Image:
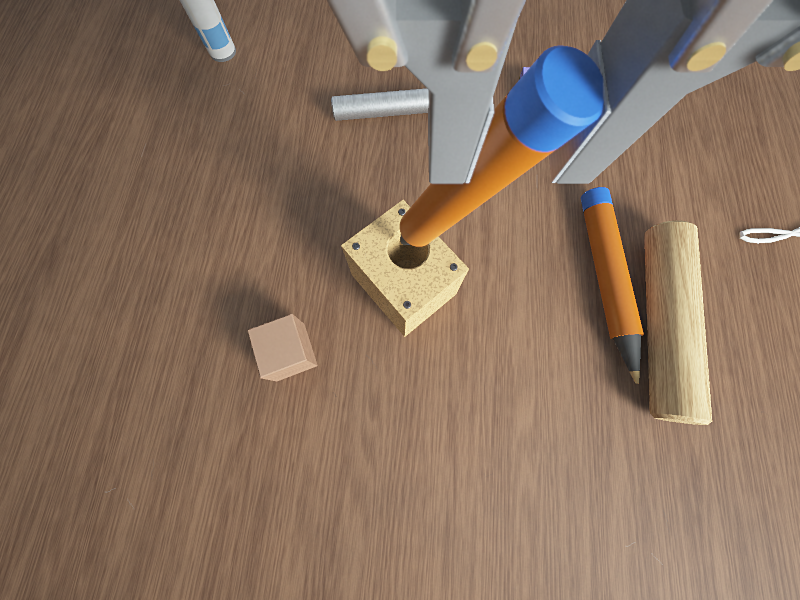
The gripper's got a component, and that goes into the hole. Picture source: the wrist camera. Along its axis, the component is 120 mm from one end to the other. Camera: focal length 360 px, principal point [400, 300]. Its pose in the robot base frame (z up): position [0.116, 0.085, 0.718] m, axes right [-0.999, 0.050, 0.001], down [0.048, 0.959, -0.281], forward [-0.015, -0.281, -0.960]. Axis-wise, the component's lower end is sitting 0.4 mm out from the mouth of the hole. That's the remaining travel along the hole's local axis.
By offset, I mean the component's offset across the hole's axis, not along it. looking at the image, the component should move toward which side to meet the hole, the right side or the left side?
the right side
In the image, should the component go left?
No
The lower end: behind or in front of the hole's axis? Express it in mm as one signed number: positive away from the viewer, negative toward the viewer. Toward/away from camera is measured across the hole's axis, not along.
2.6
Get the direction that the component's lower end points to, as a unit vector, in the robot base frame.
[0.27, -0.18, -0.95]
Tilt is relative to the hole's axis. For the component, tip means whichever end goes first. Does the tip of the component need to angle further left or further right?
Further right
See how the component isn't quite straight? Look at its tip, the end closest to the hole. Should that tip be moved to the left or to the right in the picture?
Right
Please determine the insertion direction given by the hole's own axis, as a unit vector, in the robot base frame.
[0.00, 0.00, -1.00]
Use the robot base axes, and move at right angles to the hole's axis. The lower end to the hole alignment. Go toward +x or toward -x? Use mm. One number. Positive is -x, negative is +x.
3.4
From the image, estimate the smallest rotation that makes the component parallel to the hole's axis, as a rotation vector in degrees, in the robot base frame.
[10, 16, 0]
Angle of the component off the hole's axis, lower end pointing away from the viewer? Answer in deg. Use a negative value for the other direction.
9.3
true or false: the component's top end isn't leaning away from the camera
true
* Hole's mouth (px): [407, 248]
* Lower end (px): [400, 243]
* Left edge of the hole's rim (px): [387, 248]
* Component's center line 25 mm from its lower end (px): [416, 229]
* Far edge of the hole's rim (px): [408, 230]
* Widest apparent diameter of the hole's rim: 41 px
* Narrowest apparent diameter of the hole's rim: 37 px
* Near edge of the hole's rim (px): [407, 267]
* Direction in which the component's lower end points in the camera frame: [-0.28, 0.11, 0.95]
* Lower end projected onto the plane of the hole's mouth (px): [400, 243]
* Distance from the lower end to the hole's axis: 4.5 mm
